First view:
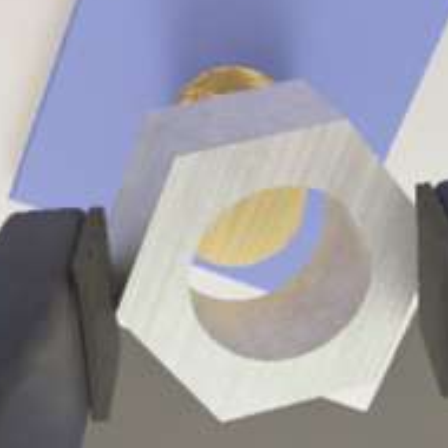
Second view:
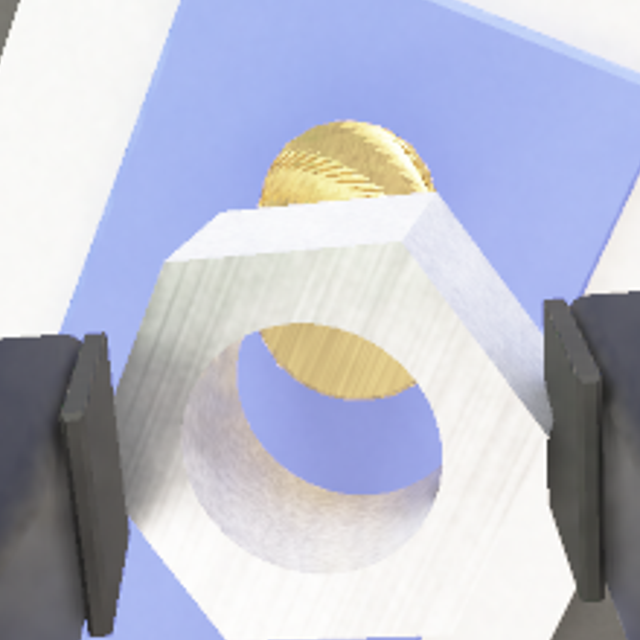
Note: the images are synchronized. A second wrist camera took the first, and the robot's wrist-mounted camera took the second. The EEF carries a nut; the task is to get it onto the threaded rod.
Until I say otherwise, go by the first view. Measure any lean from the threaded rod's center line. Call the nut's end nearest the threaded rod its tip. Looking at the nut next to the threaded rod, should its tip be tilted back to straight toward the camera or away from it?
Its tip should be tilted back away from the camera.

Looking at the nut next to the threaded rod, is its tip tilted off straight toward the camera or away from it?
Its tip is tilted off toward the camera.

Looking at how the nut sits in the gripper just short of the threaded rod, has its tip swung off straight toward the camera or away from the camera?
Its tip has swung 2° toward the camera.

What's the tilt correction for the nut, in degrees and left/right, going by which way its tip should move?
14° right

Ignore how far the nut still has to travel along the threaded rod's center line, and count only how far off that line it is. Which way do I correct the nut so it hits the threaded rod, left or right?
left

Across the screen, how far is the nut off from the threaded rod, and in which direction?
1.2 mm to the right

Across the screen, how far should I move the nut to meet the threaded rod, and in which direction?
1.2 mm to the left

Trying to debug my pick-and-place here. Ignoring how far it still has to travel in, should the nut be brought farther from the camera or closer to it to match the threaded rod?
Farther

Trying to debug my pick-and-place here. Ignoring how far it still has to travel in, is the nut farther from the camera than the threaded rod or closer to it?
Closer

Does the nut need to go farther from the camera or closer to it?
Farther from the camera, by 2.2 mm.
